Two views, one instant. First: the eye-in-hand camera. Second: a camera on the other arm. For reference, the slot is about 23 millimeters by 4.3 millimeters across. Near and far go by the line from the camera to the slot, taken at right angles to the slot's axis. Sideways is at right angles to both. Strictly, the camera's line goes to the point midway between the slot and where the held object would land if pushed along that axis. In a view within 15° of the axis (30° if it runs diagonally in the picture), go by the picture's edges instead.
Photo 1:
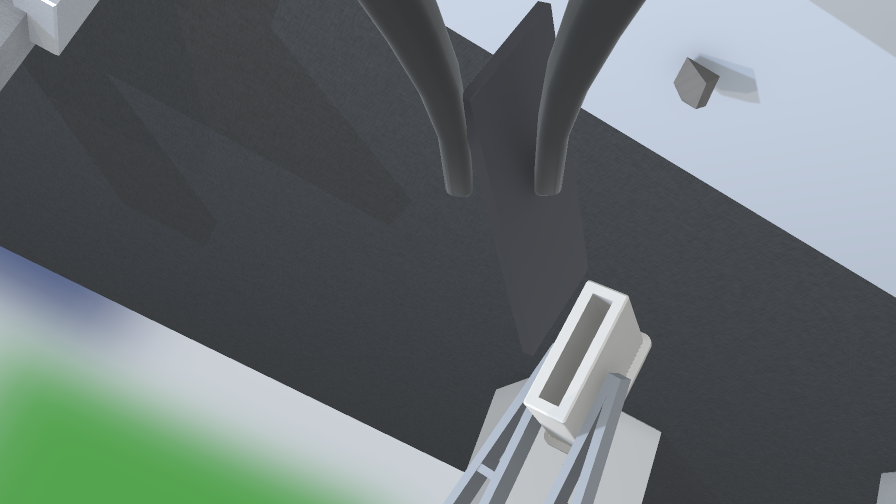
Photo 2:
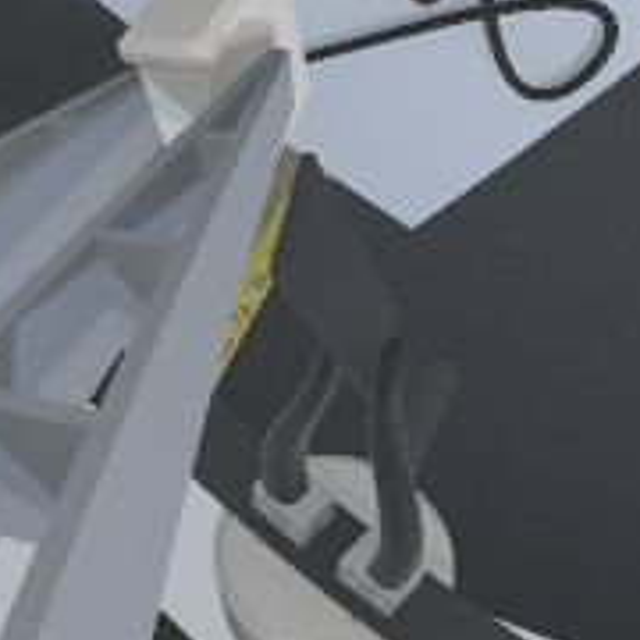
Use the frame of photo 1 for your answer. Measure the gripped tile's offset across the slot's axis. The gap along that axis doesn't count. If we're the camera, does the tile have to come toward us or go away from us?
toward us
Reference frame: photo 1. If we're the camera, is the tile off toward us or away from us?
away from us
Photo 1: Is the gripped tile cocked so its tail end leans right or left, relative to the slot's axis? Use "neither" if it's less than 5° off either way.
right
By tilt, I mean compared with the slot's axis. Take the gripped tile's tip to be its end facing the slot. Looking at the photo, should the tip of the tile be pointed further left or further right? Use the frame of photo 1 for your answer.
It should be pointed further right.
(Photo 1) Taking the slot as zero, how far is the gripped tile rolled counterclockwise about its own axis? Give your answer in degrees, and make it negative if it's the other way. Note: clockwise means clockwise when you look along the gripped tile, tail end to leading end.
1
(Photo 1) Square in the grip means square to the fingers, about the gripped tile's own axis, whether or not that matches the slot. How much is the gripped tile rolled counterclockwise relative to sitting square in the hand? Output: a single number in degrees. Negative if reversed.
-31
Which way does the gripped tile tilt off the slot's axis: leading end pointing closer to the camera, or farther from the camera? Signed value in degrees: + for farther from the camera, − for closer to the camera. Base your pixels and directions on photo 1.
-10
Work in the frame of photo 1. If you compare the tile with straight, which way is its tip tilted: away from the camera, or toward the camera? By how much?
Toward the camera, 10 degrees
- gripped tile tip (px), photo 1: [556, 310]
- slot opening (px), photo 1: [576, 348]
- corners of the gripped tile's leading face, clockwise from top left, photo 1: [578, 266], [588, 269], [533, 356], [523, 352]
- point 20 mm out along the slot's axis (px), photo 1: [555, 309]
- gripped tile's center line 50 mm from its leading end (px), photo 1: [514, 96]
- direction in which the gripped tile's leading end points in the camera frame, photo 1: [0.21, 0.63, 0.75]
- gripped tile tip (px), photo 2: [290, 210]
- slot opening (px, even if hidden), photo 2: [253, 147]
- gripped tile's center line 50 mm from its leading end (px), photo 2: [373, 342]
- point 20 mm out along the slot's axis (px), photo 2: [283, 245]
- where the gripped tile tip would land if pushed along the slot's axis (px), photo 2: [270, 140]
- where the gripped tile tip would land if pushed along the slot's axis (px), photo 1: [570, 336]
